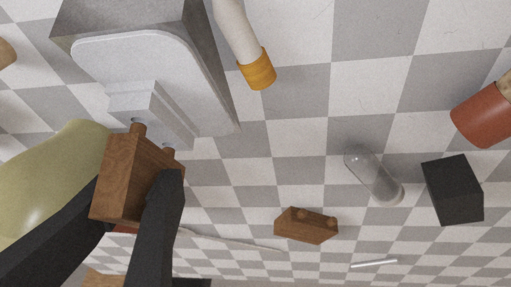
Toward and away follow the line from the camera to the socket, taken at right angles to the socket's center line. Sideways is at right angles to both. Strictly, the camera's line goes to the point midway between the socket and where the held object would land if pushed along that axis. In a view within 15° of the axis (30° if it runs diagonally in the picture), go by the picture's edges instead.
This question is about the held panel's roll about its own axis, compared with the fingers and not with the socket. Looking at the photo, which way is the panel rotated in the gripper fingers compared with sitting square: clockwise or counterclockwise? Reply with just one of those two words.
counterclockwise
